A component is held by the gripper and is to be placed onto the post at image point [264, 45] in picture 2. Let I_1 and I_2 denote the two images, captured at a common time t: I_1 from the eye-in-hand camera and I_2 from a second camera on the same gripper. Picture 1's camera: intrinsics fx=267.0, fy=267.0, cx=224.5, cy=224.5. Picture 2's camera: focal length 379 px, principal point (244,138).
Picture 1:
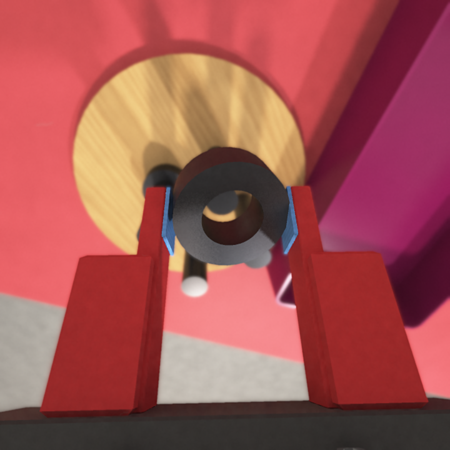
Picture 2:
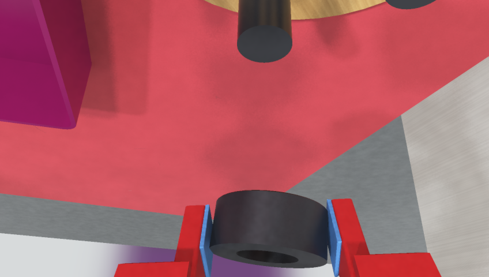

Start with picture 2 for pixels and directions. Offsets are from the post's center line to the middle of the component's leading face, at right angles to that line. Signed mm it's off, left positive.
-2 mm
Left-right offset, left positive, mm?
-2 mm
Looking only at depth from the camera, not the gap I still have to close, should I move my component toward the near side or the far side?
Toward the near side.
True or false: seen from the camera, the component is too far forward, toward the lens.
False
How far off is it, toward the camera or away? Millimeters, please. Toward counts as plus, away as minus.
-21 mm
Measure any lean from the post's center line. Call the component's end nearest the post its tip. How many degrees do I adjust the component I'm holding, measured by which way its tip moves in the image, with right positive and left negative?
-5.4°
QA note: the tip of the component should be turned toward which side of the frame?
Left
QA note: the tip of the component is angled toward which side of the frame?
Right
